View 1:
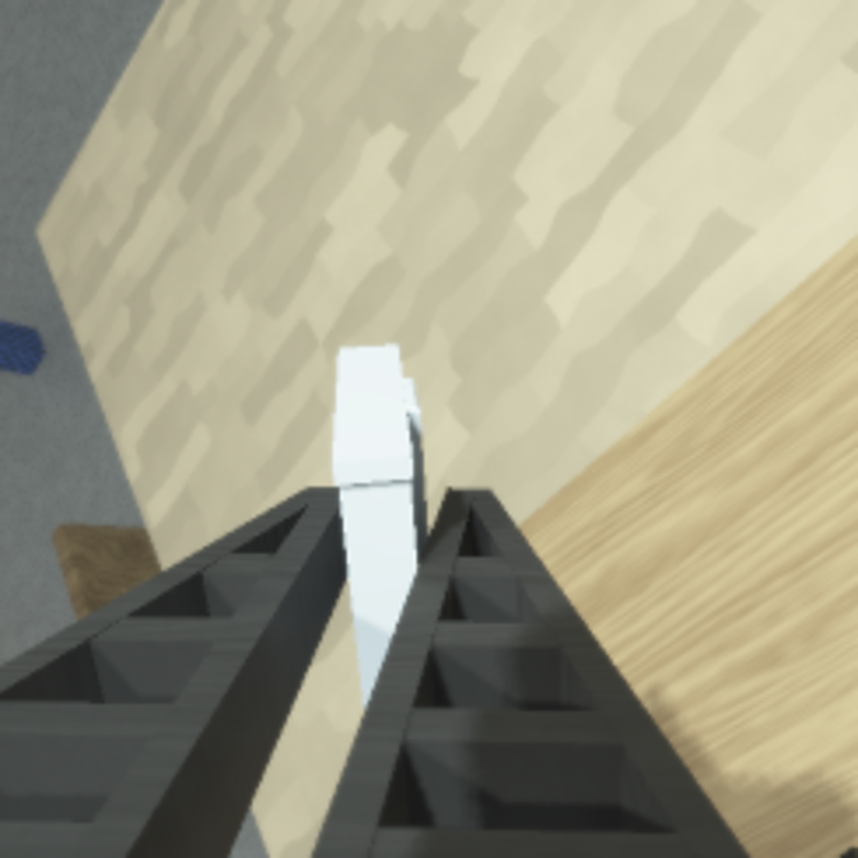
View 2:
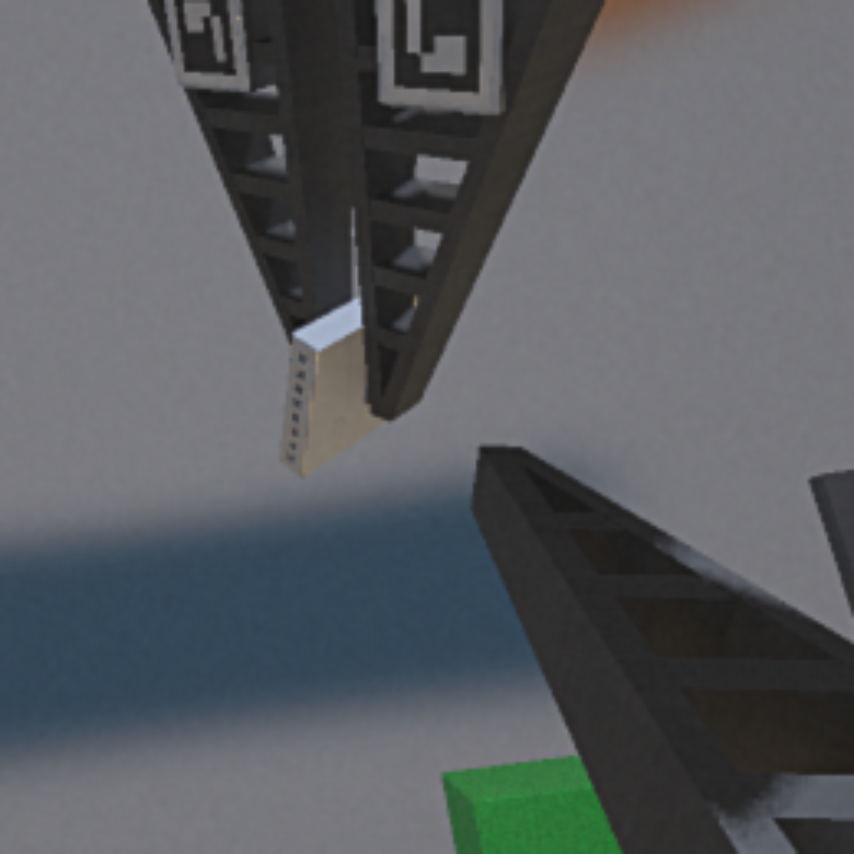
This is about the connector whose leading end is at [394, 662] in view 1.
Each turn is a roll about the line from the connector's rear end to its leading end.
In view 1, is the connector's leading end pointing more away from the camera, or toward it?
away
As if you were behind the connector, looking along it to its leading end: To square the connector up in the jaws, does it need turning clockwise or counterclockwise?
clockwise
